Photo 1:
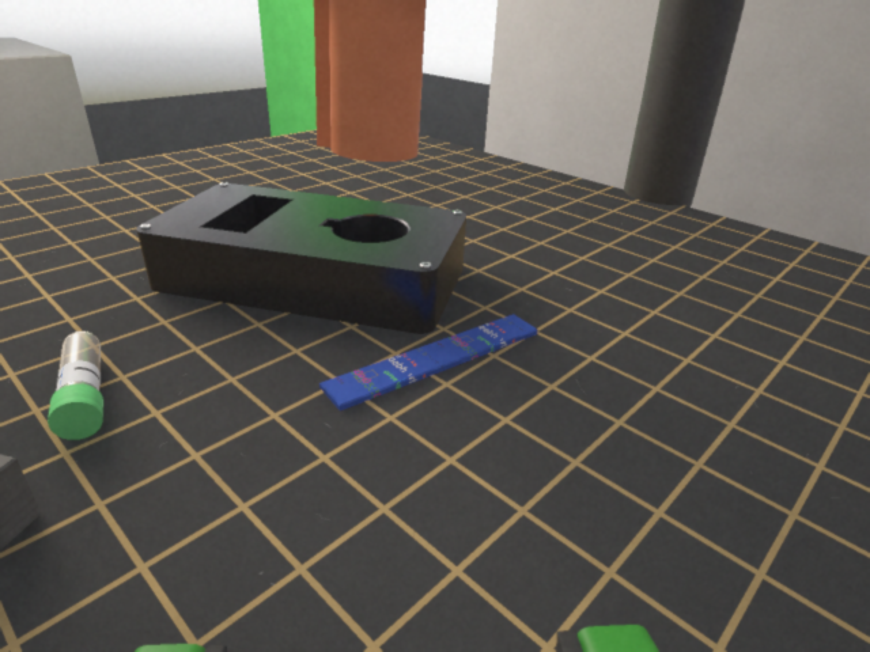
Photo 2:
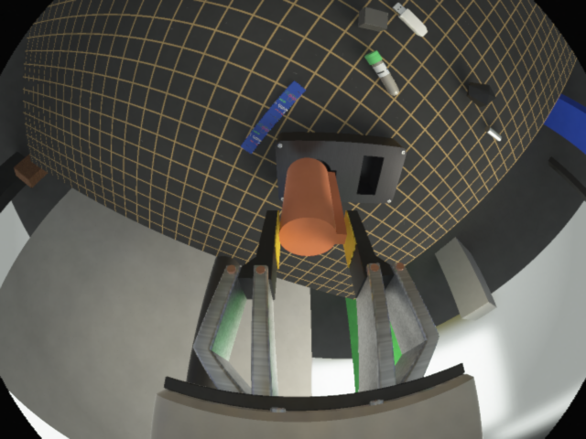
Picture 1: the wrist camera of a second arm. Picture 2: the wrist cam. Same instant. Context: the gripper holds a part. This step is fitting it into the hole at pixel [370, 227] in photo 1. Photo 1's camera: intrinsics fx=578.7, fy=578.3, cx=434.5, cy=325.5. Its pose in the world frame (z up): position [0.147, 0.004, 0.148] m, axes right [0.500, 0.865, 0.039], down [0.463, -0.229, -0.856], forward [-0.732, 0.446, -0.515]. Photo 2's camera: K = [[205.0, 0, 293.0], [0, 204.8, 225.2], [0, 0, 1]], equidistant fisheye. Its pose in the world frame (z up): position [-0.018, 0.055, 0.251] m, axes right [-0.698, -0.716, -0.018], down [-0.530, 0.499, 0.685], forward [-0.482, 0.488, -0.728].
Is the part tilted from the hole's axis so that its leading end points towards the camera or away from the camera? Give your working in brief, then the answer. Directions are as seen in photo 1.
If it were straight, the part would be seen about 76° from end-on
It's seen about 77° from end-on
Its rear end leans 77 - 76 = 1° away from the camera, so its leading end points towards the camera
Answer: towards

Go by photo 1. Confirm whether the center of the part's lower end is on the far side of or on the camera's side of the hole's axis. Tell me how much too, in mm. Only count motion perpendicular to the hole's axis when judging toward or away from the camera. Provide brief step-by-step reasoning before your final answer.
Photo 1: leading end at (374, 150), hole at (370, 227)
Photo 2: leading end at (307, 175), hole at (314, 174)
Let g be the gap along the axis, d the offset away from photo 1's camera, and s the offset to the right in photo 1
s ≈ 2.6 mm
In photo 1 it looks 33.9 mm out along the axis: 0.93 g + 0.37 d = 33.9
In photo 2 it looks 0.4 mm out along the axis: 0.49 g + 0.86 d + 0.15 s = 0.4
Solving: g = 47.1 mm, d = -26.8 mm
Answer: camera's side, 26.8 mm

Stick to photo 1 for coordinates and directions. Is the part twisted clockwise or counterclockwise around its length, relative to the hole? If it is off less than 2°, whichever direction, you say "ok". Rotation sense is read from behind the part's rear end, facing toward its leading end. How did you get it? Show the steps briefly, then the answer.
Across its leading end, its midline runs from (327, 144) to (423, 157)
Matched to the hole, that would run from (327, 144) to (423, 157)
So it's rolled about 0°
Answer: ok

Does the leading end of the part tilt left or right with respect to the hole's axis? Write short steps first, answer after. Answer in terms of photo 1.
Leading end at (374, 150)
50 mm back along its center line: (377, 25)
If it were straight, that would be at (372, 25)
The difference has a component of 5.0 px right
At about 2.49 px/mm, that's 5.0 / 2.49 = 2.0 mm
Its rear end leans asin(2.0 / 50) = 2° that way, so its leading end points left
Answer: left
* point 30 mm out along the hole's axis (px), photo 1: (369, 171)
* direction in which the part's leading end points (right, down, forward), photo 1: [-0.08, 0.87, 0.49]
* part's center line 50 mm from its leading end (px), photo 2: (307, 210)
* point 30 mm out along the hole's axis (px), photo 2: (316, 187)
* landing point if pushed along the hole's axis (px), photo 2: (305, 156)
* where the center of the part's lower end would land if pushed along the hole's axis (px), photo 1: (376, 247)

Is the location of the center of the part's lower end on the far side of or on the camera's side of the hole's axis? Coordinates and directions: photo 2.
camera's side

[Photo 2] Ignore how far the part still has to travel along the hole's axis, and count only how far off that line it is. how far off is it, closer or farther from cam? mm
closer, 25.5 mm

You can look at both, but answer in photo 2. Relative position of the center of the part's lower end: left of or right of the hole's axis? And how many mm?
left, 7.9 mm

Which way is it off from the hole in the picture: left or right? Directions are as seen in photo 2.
Left
